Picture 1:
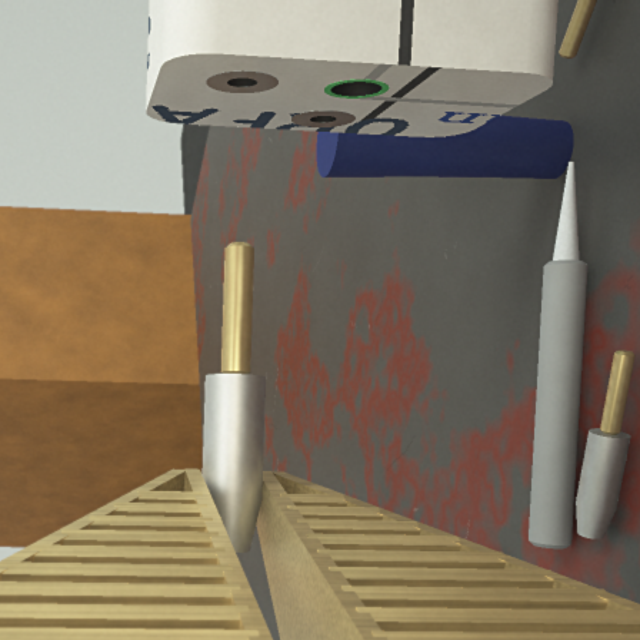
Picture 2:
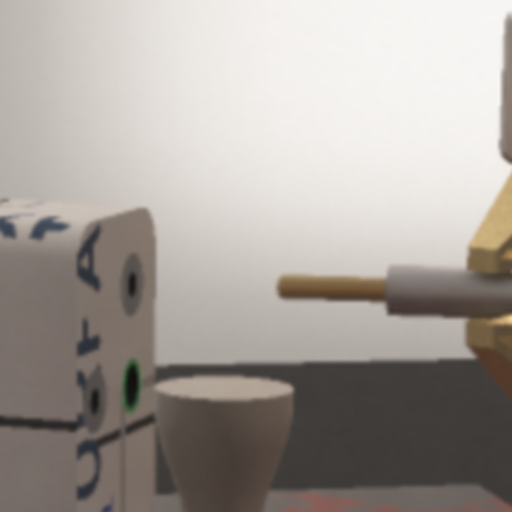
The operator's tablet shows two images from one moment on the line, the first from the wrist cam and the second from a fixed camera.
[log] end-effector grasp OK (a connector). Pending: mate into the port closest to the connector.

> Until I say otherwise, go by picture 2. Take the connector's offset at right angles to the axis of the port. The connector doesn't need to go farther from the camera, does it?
No, it doesn't.
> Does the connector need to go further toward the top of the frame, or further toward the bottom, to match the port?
Further toward the bottom
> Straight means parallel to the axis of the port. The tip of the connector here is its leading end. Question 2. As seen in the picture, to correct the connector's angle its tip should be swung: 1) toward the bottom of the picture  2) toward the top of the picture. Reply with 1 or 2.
2
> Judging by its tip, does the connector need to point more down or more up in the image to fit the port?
up
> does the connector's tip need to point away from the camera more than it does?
yes
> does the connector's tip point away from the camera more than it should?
no
